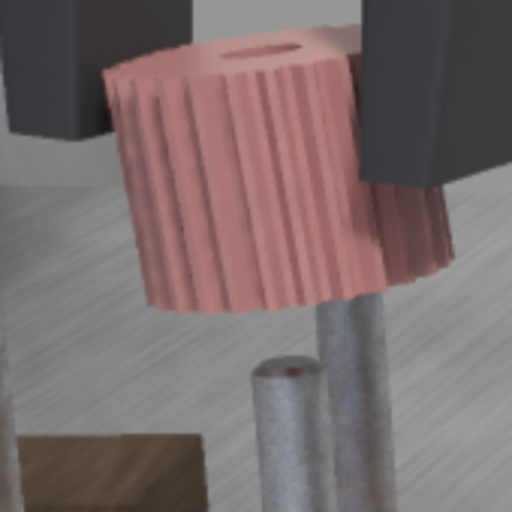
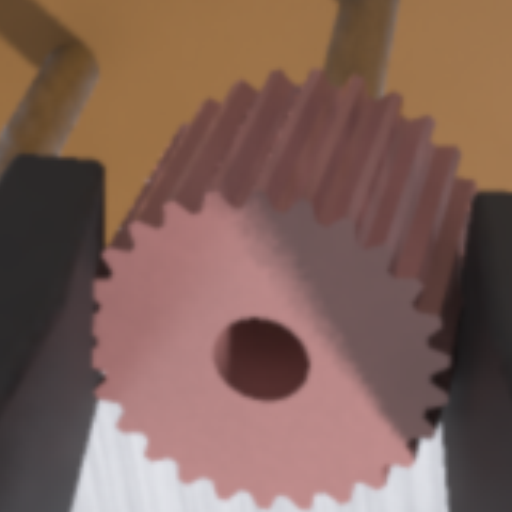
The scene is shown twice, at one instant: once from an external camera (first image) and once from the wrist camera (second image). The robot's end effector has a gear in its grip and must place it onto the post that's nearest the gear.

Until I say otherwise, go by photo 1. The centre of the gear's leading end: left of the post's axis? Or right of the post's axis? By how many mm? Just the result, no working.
right, 1.5 mm
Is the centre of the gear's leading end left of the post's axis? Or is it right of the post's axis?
right
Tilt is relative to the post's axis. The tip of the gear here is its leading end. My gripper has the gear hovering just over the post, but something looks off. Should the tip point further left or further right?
Further left.
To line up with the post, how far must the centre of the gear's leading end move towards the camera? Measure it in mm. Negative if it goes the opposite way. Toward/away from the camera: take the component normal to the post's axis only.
2.7
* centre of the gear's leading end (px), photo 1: (302, 279)
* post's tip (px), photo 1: (288, 361)
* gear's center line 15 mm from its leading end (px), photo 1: (266, 79)
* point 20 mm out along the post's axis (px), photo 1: (266, 93)
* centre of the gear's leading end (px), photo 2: (316, 224)
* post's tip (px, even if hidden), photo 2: (322, 227)
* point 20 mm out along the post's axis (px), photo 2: (290, 376)
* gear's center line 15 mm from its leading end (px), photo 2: (268, 341)
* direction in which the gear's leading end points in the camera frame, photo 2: [0.24, -0.55, 0.80]
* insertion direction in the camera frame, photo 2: [0.15, -0.54, 0.83]
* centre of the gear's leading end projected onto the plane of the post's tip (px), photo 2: (324, 187)
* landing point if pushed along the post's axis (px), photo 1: (307, 352)
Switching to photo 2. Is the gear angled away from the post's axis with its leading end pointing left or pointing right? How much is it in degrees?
right, 5.1 degrees
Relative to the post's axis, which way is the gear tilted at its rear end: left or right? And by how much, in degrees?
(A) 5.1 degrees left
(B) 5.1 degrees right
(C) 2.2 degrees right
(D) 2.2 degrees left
A
